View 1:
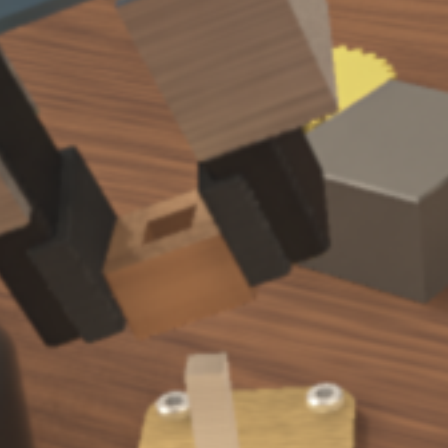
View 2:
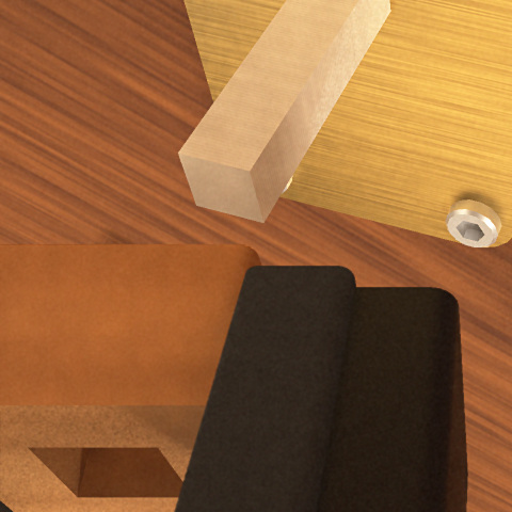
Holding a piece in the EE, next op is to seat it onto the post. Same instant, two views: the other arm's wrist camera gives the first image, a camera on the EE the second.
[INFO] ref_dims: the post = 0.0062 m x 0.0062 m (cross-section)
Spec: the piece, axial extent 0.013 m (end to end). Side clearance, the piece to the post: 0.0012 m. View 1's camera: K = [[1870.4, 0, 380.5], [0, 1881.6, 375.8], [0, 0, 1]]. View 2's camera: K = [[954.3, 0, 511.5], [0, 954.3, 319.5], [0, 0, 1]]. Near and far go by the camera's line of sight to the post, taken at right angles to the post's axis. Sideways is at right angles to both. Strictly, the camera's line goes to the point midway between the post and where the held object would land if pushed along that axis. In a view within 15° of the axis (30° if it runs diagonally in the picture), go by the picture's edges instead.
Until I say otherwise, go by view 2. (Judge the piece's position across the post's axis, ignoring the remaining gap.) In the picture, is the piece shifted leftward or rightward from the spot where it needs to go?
It's shifted rightward.
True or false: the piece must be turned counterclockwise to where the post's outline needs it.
False
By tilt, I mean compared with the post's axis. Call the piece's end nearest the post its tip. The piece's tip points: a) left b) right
a
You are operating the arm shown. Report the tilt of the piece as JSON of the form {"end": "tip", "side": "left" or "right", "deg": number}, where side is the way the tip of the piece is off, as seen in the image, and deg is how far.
{"end": "tip", "side": "left", "deg": 16}
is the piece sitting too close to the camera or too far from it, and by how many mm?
too far from the camera, 3 mm
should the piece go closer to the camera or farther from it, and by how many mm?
closer to the camera, 3 mm
